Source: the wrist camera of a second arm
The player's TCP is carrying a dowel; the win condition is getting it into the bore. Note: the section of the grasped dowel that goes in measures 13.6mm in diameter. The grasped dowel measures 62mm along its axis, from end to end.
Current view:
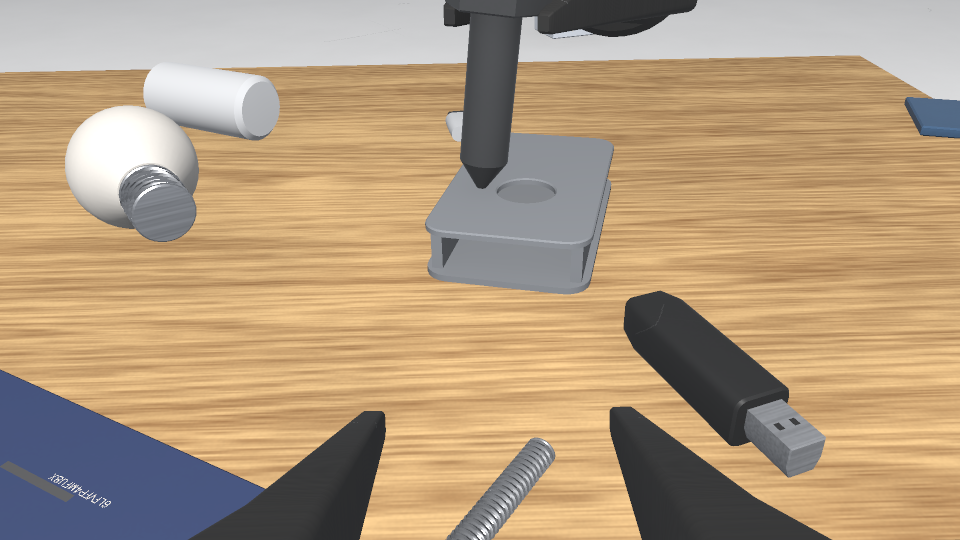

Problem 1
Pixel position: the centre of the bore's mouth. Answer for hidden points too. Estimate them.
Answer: [526, 190]
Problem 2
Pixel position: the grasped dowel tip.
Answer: [481, 187]
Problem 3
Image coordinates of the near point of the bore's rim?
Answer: [527, 202]
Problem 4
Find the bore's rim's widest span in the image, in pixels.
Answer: 59 px
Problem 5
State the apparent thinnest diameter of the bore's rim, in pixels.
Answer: 24 px
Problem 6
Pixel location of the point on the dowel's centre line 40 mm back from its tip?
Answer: [493, 45]
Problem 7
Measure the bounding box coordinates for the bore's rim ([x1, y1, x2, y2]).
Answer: [497, 178, 555, 202]
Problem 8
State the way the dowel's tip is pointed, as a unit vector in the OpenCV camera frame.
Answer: [-0.08, 0.89, 0.44]
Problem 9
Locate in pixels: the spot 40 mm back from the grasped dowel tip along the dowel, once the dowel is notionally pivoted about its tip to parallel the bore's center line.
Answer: [479, 46]
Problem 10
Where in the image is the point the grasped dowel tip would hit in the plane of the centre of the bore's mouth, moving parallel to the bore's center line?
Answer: [481, 188]
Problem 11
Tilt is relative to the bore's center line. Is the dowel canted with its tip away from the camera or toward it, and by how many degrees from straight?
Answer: Tip toward the camera, 3°
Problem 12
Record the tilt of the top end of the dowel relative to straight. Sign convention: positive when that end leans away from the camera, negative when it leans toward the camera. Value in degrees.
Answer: 3°
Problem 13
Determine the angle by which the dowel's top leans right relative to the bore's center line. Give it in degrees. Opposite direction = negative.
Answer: 5
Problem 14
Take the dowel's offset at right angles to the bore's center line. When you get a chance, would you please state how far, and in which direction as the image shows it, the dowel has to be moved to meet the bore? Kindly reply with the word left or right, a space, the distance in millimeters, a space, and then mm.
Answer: right 12.8 mm
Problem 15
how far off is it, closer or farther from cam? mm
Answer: farther, 1.7 mm
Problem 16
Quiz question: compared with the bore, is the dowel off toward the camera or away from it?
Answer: Away from it
